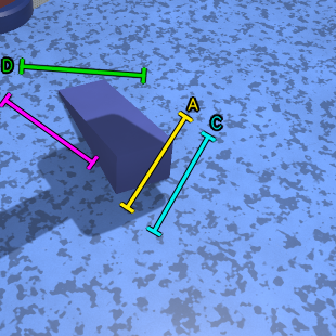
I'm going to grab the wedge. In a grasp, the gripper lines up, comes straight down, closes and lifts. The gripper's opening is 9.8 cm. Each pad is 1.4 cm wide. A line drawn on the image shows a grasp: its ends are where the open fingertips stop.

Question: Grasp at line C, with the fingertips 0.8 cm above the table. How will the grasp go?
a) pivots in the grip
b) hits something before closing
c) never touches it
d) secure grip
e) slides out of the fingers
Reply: c
